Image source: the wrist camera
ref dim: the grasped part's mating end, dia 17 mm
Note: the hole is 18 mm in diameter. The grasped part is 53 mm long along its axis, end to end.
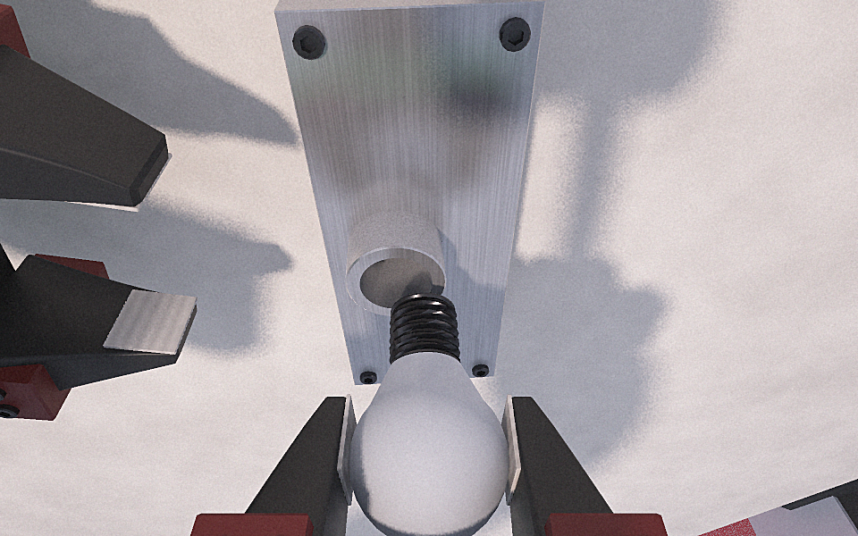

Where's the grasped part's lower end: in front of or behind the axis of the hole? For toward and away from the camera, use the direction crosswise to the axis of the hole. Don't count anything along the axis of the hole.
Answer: behind
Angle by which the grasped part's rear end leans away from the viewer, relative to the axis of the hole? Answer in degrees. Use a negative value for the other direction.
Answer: 6
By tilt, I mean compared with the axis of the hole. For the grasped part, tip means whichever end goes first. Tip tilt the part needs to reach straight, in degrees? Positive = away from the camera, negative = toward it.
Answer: +6°
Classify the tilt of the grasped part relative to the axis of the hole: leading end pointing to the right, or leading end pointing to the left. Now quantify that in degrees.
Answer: right, 1 degree
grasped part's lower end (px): (423, 310)
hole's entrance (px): (396, 284)
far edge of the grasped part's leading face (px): (423, 327)
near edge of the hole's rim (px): (394, 258)
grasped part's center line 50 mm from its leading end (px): (431, 528)
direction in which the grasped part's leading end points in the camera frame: [-0.04, -0.76, 0.64]
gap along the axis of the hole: 3 mm
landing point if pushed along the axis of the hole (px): (422, 301)
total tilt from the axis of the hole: 6 degrees
